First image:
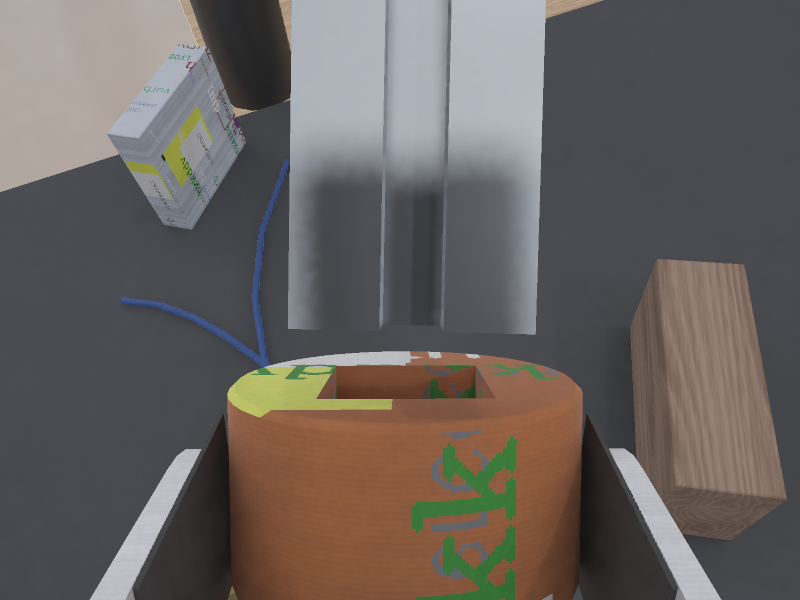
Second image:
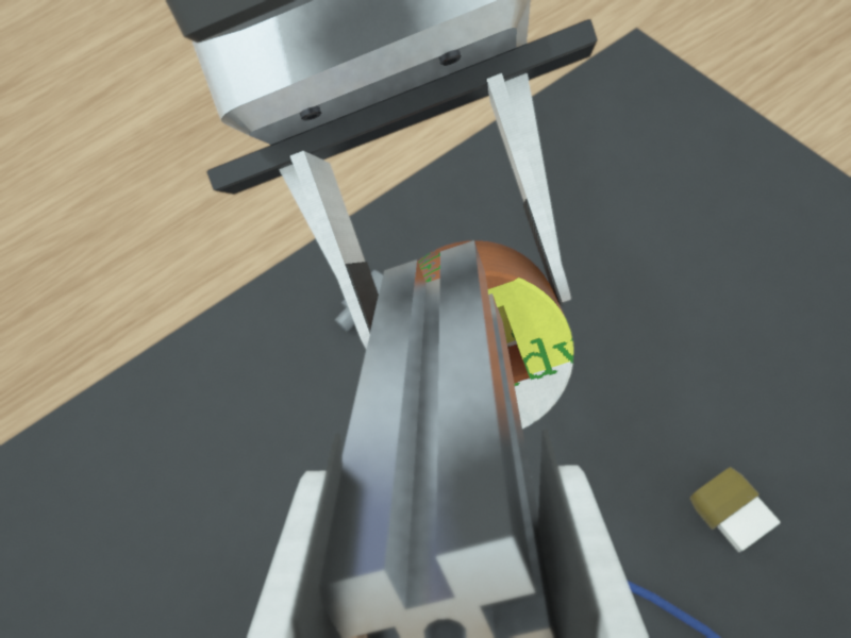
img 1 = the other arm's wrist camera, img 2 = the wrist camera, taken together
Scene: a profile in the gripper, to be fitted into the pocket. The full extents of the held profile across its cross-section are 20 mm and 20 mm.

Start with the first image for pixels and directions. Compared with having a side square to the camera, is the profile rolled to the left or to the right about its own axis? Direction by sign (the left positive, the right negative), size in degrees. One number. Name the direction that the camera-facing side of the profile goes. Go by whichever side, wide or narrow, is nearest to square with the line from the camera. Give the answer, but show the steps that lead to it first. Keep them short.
Across its leading end, its midline runs from (308, 318) to (514, 323)
Square to the camera, that would run from (308, 318) to (514, 323)
So it's rolled about 0°
Final answer: 0

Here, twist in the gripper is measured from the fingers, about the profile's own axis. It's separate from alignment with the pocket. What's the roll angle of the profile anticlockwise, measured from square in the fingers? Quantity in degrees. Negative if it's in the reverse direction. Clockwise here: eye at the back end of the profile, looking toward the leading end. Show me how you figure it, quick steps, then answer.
Across its leading end, its midline runs from (308, 318) to (514, 323)
Square in the fingers, that would run from (318, 316) to (515, 326)
So it's rolled about 18° anticlockwise
Final answer: 18

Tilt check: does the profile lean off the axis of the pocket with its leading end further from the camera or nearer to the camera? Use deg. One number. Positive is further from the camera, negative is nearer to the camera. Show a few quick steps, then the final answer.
If it were straight, the profile would be seen about 84° from end-on
It's seen about 85° from end-on
Its back end leans 85 - 84 = 1° further from the camera, so its leading end points nearer to the camera
Final answer: -1

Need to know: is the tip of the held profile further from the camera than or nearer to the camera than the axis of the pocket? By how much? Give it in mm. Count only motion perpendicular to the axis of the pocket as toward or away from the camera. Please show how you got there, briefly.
The first image: leading end at (411, 320), pocket at (406, 380)
The second image: leading end at (444, 297), pocket at (475, 356)
Let g be the gap along the axis, d the offset away from the first image's camera, and s the offset to the right in the first image
s ≈ 0.6 mm
In the first image it looks 5.7 mm out along the axis: 0.98 g + 0.2 d = 5.7
In the second image it looks -13.4 mm out along the axis: 0.46 g + 0.87 d + 0.19 s = -13.4
Solving: g = 10.1 mm, d = -20.9 mm
Final answer: nearer, 20.9 mm

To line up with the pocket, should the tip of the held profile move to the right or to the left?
left
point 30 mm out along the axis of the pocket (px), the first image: (405, 150)
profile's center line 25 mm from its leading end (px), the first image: (417, 58)
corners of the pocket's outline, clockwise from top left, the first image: (336, 365), (475, 365), (496, 398), (316, 398)
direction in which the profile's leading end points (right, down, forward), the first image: [-0.02, 1.00, 0.04]
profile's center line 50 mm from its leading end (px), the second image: (444, 435)
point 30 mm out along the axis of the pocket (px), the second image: (484, 425)
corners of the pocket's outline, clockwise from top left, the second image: (420, 333), (503, 305), (529, 378), (450, 404)
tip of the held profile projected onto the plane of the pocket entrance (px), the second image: (443, 280)
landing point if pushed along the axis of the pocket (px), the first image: (411, 424)
